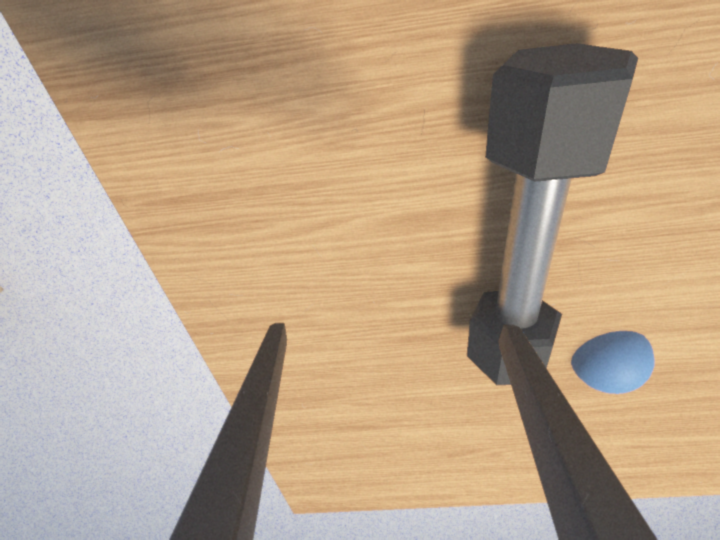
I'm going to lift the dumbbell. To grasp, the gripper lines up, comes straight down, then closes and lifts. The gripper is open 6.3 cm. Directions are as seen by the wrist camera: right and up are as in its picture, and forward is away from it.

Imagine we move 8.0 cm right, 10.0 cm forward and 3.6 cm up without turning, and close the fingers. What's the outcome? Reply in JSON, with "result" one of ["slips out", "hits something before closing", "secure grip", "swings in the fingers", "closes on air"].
{"result": "secure grip"}

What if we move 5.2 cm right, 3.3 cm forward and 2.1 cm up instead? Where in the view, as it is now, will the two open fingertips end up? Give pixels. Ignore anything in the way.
[439, 262] and [608, 263]

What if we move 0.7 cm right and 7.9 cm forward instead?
[329, 307] and [459, 308]
